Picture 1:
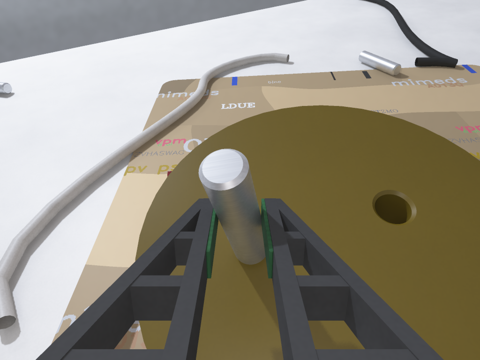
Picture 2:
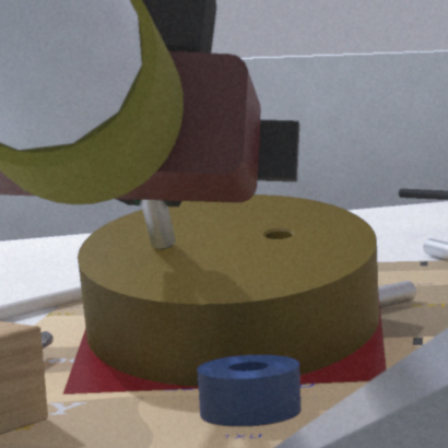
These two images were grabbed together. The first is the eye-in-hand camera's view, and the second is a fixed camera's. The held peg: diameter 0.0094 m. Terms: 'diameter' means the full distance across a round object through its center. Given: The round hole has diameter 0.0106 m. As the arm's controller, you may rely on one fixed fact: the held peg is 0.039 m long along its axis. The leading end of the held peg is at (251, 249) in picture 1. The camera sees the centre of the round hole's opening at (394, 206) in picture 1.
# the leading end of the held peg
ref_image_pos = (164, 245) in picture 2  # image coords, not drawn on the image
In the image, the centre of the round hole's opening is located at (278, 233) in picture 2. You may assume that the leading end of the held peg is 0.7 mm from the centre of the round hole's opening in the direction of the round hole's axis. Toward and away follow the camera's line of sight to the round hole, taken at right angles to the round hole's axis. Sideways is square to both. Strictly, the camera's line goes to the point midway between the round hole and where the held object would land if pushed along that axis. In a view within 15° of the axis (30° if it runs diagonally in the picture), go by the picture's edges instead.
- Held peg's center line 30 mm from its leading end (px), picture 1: (231, 192)
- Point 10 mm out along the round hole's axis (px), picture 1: (405, 187)
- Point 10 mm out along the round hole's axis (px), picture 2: (277, 209)
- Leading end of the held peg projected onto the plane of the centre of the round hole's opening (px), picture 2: (164, 246)
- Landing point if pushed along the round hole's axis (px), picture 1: (251, 250)
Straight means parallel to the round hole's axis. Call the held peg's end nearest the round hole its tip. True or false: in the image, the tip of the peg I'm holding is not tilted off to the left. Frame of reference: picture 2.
True
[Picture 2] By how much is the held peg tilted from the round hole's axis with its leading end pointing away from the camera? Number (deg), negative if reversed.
2
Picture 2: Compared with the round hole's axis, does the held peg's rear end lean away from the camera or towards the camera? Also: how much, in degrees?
Towards, 2°
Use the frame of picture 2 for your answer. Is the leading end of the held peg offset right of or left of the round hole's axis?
Left
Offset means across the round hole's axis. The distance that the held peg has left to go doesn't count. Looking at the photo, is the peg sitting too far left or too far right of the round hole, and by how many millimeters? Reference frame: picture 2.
Too far left, 44 mm
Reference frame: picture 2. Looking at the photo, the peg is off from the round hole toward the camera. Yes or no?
Yes
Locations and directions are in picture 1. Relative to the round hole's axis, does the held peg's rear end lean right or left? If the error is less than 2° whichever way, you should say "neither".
Left
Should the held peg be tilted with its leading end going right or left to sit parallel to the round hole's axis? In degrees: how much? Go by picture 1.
Left, 5°
